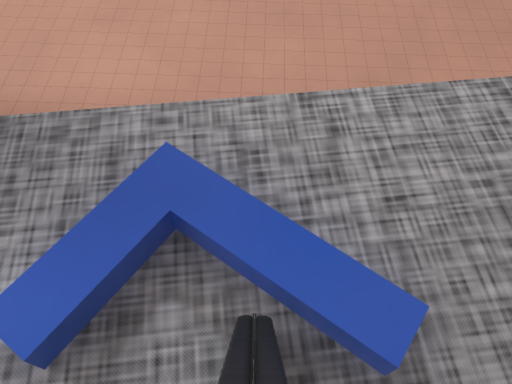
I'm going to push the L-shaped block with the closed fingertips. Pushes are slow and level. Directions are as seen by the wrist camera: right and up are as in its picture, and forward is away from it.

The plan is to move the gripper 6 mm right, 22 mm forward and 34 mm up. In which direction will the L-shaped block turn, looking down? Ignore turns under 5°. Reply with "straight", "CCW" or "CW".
CCW
